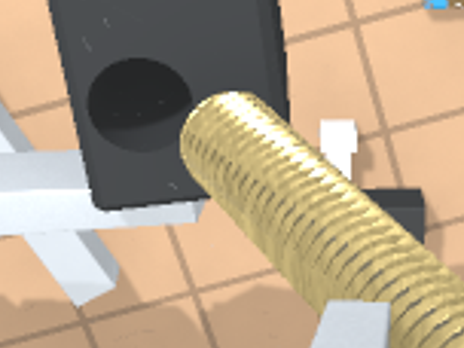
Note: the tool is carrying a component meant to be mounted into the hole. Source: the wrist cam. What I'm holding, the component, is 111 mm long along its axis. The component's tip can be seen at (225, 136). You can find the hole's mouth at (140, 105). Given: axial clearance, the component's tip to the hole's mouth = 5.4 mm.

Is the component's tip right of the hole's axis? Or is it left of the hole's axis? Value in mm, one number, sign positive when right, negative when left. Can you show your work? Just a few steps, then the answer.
Leading end at (225, 136), hole at (140, 105)
Gap along the axis ≈ 5.4 mm
Pushed straight in, it lands at (226, 124)
Its miss has a component of 87.3 px right
Scale that way ≈ 5.16 px/mm
Offset = 87.3 / 5.16 = 16.9 mm
So: 16.9

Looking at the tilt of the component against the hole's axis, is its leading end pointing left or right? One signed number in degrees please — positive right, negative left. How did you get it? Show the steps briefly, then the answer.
Leading end at (225, 136)
50 mm back along its center line: (342, 253)
If it were straight, that would be at (219, 273)
The difference has a component of 121.5 px right
At about 6.19 px/mm, that's 121.5 / 6.19 = 19.6 mm
Its back end leans asin(19.6 / 50) = 23° that way, so its leading end points left
So: -23
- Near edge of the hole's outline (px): (145, 58)
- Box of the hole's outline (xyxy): [87, 57, 193, 152]
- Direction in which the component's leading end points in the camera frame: [-0.51, -0.39, 0.77]
